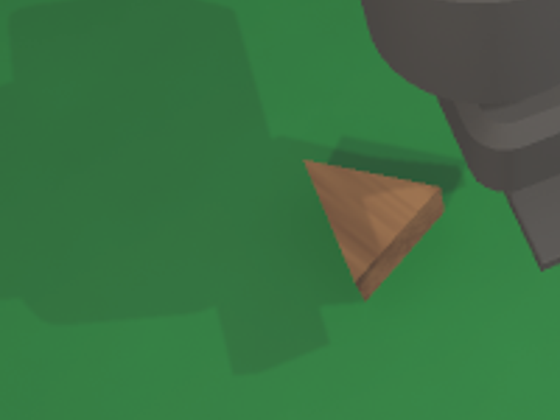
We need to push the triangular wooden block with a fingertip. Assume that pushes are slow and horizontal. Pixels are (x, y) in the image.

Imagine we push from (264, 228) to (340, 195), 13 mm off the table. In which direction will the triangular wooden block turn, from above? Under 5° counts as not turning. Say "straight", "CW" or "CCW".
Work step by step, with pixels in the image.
In the image, it goes mostly right.
The center of mass is at (370, 219).
The push's line passes above the center of mass.
Pushing right, above the center of mass, turns it clockwise.
Answer: CW
